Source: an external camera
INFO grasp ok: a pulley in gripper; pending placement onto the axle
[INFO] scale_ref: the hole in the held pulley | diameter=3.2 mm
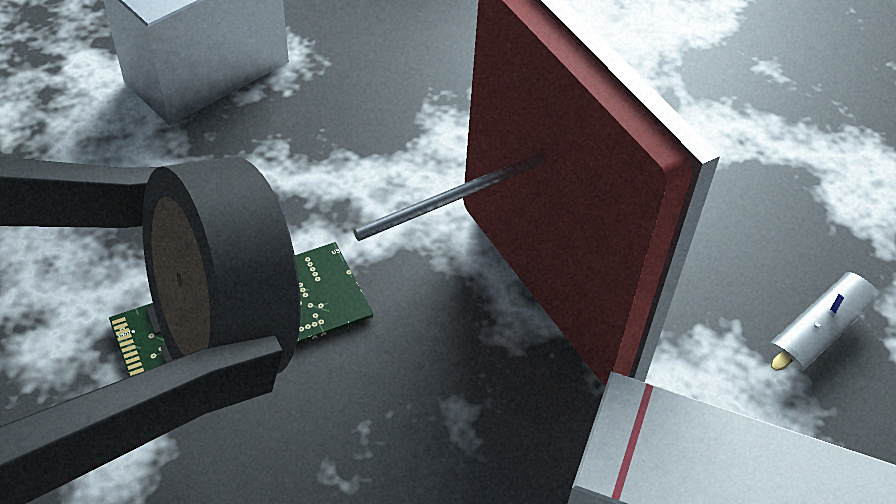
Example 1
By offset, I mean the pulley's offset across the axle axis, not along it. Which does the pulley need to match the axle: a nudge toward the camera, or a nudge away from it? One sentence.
It needs a nudge toward the camera.

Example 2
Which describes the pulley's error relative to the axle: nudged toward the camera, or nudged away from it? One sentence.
It's nudged away from the camera.

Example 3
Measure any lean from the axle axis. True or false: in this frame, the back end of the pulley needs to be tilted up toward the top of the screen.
False

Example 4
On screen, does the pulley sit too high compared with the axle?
Yes

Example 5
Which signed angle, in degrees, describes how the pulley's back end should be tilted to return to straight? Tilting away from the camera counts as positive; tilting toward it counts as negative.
+10°

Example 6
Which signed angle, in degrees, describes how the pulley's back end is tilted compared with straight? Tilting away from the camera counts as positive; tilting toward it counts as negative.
-10°
